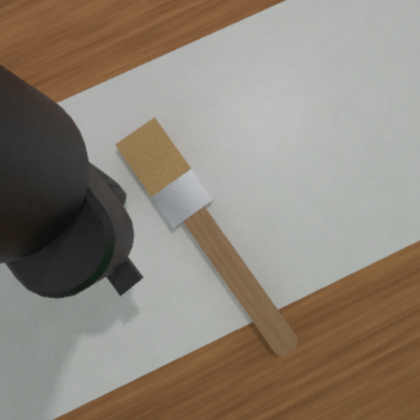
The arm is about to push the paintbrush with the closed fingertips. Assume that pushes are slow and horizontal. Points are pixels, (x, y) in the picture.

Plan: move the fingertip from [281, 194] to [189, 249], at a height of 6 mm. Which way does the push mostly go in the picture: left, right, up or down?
left

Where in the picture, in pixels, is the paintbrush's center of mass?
[199, 222]

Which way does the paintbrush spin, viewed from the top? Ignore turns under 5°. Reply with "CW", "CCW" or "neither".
CW
